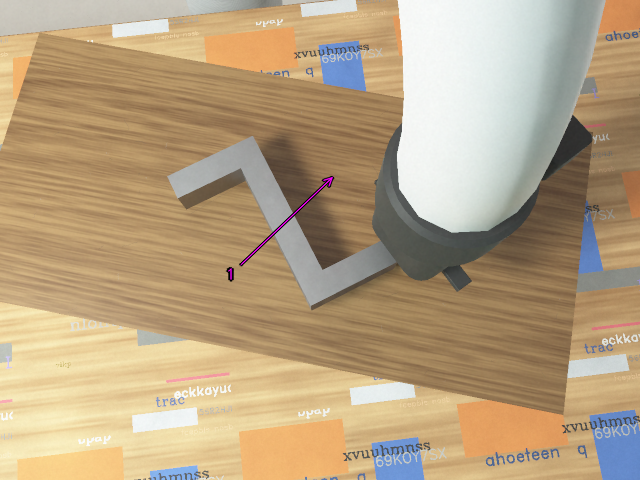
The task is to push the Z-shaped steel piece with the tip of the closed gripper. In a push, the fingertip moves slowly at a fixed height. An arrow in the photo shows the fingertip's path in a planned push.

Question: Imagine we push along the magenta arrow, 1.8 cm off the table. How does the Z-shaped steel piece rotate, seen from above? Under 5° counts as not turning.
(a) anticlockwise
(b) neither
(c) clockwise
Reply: a
